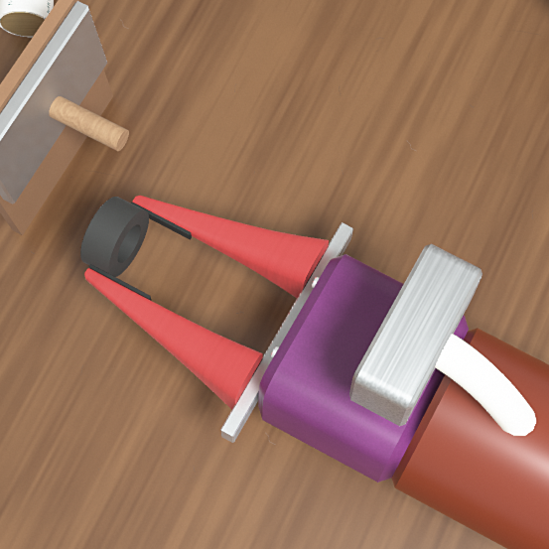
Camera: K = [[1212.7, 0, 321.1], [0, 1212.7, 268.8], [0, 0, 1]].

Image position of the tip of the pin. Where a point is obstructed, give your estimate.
[122, 140]
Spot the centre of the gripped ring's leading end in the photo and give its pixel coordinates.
[101, 229]
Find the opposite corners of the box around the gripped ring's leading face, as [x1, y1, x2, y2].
[80, 196, 121, 262]
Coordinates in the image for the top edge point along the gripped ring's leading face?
[117, 196]
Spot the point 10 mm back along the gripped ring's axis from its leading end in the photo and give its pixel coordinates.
[121, 239]
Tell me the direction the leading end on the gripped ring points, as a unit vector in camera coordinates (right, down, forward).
[-0.88, -0.44, 0.17]
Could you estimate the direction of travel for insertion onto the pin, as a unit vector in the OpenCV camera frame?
[-0.88, -0.45, 0.15]
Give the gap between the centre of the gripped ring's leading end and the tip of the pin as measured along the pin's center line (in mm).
8.9 mm
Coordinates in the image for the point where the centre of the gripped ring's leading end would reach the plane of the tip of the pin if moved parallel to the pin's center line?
[83, 220]
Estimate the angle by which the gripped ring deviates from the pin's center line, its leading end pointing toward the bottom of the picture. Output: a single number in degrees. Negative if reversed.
0.6
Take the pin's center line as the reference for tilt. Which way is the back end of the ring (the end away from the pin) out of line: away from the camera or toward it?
Toward it
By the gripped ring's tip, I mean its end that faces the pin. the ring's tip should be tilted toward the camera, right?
yes
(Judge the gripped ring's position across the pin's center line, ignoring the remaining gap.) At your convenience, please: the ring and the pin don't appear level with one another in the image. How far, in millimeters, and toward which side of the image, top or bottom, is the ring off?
Toward the bottom, 38.1 mm
